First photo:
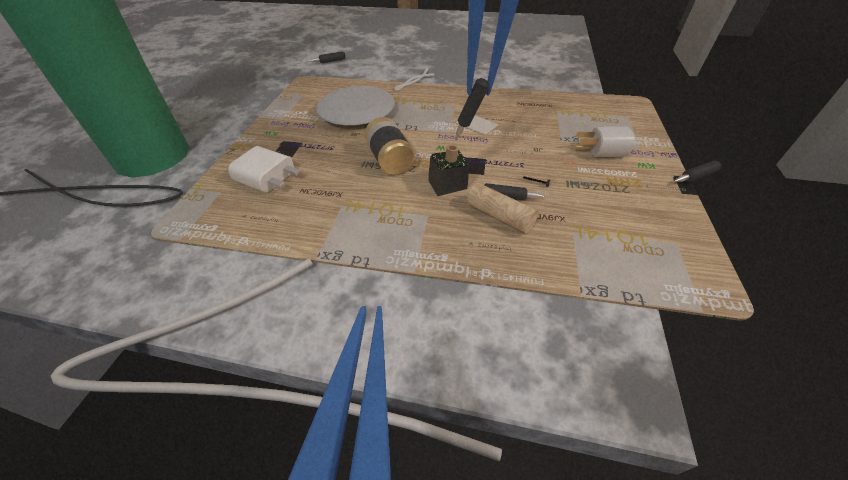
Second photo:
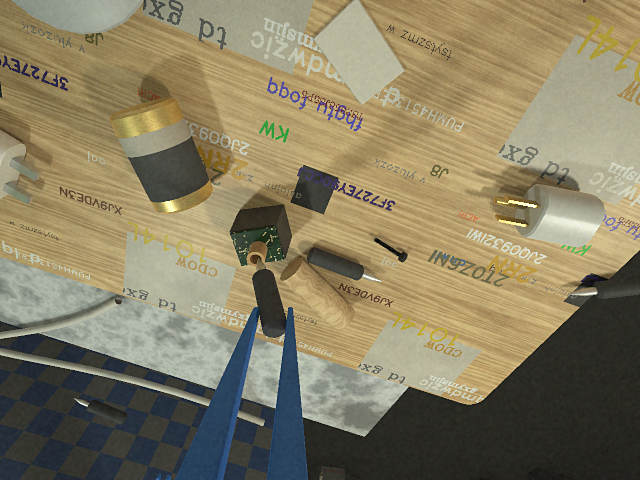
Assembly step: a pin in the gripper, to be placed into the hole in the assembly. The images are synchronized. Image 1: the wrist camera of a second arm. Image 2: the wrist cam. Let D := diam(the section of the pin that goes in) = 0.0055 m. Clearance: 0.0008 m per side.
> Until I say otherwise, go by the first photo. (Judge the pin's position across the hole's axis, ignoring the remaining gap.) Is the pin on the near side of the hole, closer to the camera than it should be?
No
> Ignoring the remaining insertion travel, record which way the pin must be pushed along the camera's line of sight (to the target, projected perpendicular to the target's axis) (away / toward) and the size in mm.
Toward, 5.1 mm
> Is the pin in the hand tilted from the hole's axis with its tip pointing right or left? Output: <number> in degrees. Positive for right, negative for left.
-16
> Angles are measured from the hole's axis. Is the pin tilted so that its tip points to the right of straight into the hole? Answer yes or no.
no
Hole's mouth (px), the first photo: [452, 147]
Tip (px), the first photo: [455, 139]
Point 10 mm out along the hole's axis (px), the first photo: [454, 137]
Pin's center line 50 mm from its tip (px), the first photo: [480, 87]
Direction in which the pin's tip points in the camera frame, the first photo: [-0.34, 0.66, 0.67]
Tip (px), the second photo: [258, 258]
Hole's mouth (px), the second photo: [255, 259]
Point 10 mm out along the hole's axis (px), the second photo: [253, 269]
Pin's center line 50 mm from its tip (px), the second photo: [273, 321]
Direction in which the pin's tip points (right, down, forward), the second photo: [-0.28, -0.54, 0.80]
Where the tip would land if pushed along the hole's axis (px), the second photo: [260, 253]
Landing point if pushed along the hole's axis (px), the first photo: [454, 145]
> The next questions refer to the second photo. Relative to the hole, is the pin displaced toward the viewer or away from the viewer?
Toward the viewer
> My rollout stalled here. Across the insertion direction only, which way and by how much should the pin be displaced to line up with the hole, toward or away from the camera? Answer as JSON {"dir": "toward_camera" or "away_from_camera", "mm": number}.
{"dir": "away_from_camera", "mm": 5.1}
